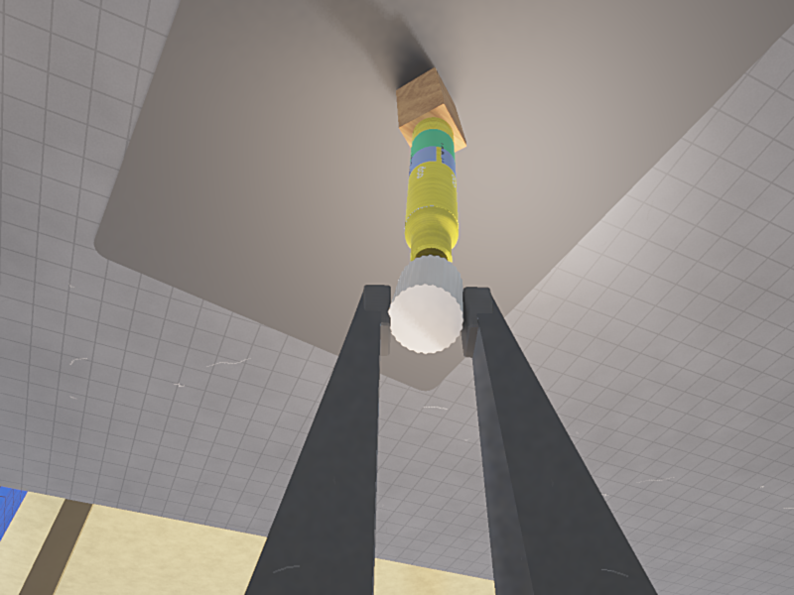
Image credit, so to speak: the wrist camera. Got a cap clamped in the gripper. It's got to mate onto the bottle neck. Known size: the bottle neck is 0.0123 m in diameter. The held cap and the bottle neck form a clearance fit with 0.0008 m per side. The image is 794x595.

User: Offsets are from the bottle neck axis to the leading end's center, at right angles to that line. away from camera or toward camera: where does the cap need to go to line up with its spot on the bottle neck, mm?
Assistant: toward camera, 1.3 mm
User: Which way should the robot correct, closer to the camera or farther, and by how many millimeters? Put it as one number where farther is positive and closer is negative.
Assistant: -1.3 mm
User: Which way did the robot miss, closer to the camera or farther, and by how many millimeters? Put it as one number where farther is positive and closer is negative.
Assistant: +1.3 mm
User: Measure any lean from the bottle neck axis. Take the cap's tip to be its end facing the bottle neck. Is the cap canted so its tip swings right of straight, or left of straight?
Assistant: Right
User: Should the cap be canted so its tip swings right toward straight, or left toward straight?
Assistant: Left
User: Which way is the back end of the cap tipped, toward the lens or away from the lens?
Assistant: Toward the lens
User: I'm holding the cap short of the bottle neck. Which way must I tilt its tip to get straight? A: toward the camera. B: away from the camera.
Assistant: A
